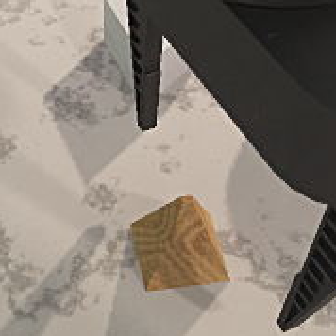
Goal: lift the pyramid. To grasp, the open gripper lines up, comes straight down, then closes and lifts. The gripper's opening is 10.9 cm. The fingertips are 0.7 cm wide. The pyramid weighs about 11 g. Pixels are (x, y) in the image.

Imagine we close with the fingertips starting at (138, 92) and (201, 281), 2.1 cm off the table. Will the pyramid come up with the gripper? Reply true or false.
true
